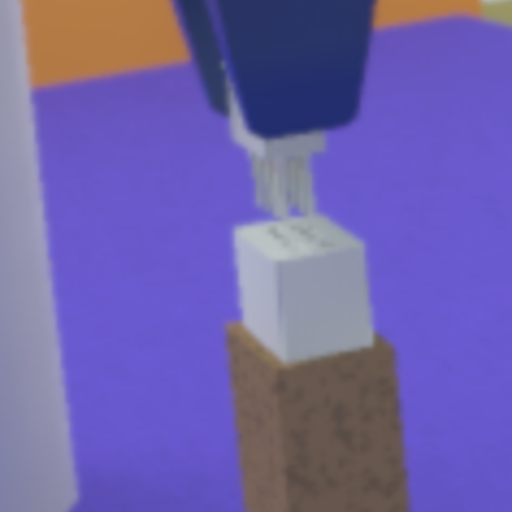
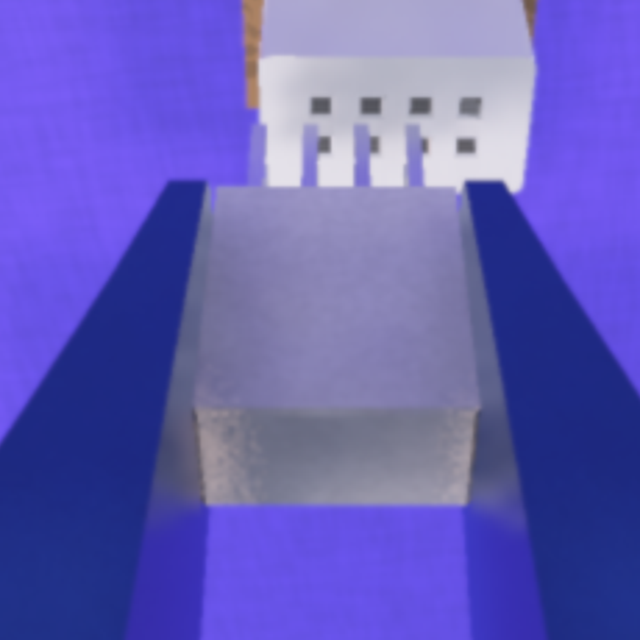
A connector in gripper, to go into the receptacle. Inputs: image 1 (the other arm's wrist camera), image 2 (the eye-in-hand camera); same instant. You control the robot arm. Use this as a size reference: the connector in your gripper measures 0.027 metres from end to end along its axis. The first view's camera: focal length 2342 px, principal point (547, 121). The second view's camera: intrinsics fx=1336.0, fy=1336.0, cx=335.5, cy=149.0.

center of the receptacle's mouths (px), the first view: (297, 236)
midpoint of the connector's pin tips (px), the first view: (285, 211)
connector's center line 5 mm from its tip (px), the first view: (281, 173)
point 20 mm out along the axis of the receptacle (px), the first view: (282, 85)
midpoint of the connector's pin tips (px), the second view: (336, 150)
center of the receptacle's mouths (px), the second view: (394, 127)
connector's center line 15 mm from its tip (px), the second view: (336, 301)
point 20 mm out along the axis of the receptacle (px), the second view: (406, 329)
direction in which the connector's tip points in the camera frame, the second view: [0.00, -0.61, 0.79]
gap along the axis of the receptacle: 0.25 cm
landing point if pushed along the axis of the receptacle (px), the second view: (336, 128)
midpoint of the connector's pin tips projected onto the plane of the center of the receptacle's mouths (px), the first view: (287, 229)

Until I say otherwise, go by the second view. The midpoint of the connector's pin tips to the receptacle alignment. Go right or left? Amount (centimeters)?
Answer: 0.42 cm right

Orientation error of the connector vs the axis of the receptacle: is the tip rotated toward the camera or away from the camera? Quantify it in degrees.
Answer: 0.0°
